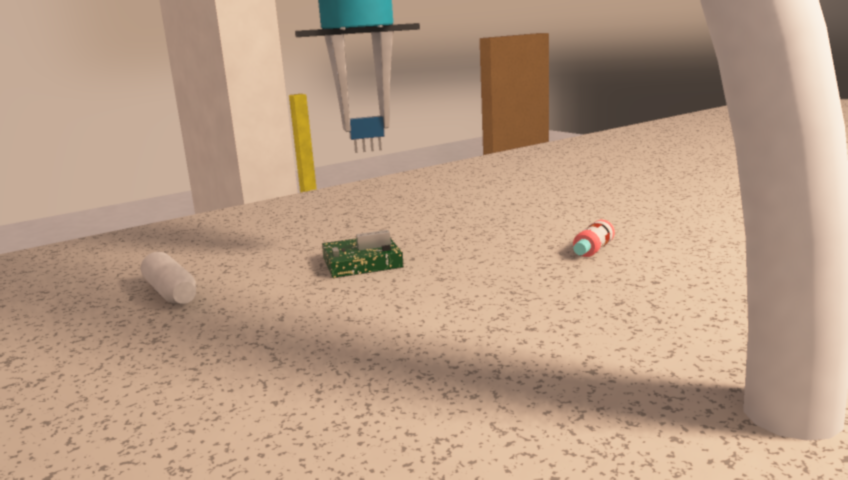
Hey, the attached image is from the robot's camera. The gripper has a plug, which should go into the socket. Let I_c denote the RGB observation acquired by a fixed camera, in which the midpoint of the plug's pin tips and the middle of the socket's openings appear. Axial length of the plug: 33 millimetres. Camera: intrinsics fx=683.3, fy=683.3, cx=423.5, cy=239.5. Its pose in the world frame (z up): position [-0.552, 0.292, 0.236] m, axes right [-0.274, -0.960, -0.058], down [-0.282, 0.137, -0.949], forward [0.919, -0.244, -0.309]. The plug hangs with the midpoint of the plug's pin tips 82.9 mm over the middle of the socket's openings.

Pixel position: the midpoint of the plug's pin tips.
(368, 151)

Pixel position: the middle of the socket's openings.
(372, 233)

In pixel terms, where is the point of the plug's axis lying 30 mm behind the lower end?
(365, 120)

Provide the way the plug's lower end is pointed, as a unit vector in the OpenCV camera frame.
[0.06, 0.95, 0.31]

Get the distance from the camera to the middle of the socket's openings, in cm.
69.4 cm

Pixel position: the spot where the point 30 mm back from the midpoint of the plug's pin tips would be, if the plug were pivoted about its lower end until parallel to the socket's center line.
(365, 120)

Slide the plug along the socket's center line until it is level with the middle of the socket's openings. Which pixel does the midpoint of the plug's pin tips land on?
(375, 232)

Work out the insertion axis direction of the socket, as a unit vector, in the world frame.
[0.00, 0.00, -1.00]

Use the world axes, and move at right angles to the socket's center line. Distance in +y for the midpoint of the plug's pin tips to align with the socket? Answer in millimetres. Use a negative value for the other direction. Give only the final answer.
2.6

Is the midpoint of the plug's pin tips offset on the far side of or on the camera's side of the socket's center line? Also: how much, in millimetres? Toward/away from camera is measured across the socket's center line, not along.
Hard to tell from this view: somewhere between 1.0 mm to the camera's side and 14.0 mm to the far side. A closer look or another angle would help.

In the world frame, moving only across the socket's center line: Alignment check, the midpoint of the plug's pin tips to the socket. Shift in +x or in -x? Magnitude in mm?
Unclear from this view: somewhere between 5.0 mm -x and 8.0 mm +x. A closer look or another angle would help.
